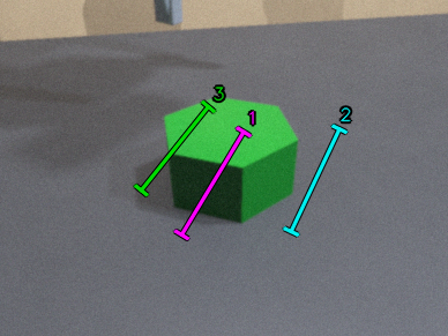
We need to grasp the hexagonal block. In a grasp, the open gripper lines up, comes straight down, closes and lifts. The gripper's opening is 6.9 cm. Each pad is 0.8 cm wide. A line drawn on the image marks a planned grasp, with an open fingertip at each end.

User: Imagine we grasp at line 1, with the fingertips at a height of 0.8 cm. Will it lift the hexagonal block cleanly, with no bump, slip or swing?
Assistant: Yes.
